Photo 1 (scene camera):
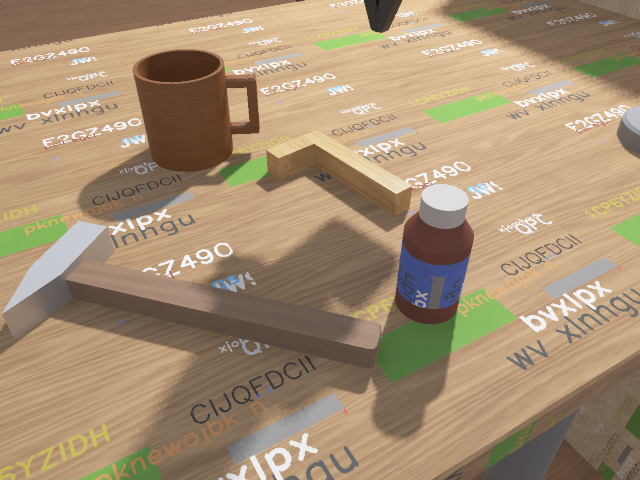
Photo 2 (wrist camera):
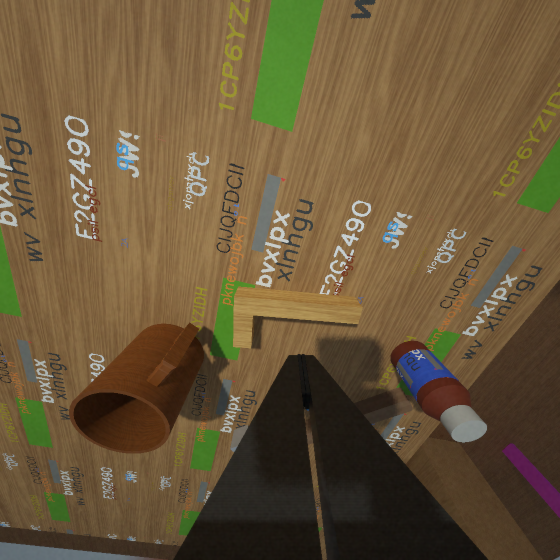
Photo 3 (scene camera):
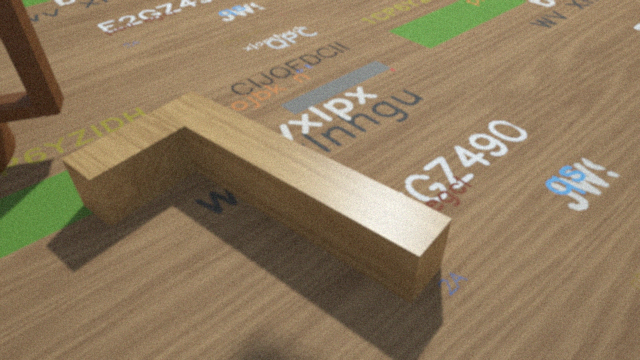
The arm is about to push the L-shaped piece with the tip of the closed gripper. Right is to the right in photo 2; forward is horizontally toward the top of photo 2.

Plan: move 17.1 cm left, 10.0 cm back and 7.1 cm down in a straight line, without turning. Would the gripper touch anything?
Yes.
